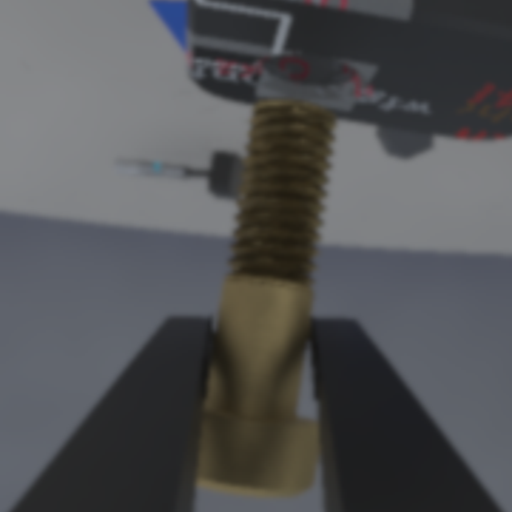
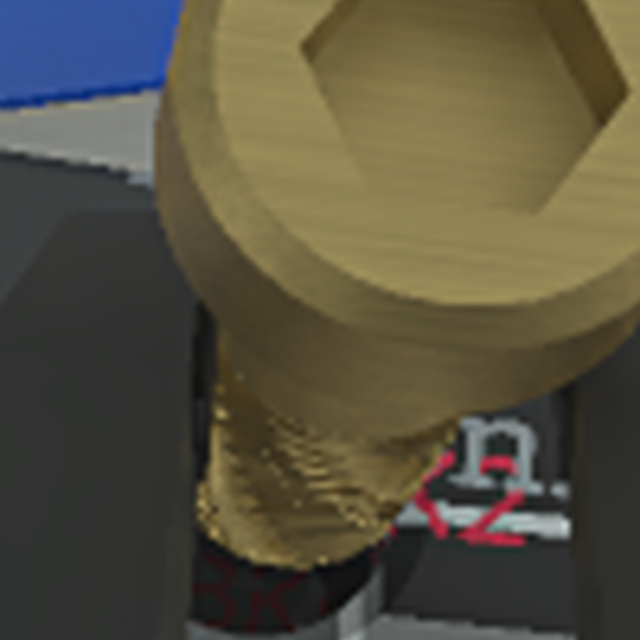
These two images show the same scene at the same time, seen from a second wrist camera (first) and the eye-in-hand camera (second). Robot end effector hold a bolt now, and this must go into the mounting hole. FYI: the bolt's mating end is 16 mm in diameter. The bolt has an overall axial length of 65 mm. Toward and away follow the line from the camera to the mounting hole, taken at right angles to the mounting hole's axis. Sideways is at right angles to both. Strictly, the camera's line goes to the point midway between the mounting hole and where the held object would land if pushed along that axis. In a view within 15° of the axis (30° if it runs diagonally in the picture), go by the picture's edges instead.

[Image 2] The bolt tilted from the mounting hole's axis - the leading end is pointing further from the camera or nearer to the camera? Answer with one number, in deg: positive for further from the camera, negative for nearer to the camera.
0.0

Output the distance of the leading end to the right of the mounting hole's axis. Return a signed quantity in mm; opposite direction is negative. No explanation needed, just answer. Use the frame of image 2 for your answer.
+0.8

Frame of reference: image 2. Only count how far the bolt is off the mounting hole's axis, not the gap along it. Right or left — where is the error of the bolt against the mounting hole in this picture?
Right

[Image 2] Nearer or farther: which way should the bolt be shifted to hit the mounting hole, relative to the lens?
Nearer

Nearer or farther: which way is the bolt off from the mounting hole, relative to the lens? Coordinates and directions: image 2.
Farther
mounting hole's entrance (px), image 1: [307, 78]
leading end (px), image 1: [294, 112]
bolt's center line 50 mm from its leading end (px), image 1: [252, 395]
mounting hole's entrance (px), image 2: [256, 498]
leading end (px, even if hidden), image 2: [290, 449]
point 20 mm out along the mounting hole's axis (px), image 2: [290, 415]
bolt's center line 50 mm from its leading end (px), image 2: [413, 184]
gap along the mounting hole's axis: 6.3 mm
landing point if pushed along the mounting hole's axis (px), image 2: [279, 474]
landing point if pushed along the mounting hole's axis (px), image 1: [299, 80]

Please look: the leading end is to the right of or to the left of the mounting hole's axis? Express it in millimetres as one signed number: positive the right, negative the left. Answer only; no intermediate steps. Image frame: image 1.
-1.4

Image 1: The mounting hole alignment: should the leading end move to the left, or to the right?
right

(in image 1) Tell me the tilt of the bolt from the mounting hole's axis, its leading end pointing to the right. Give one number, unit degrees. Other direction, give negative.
+0.6

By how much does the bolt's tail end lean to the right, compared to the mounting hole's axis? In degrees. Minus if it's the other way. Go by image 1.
-0.6
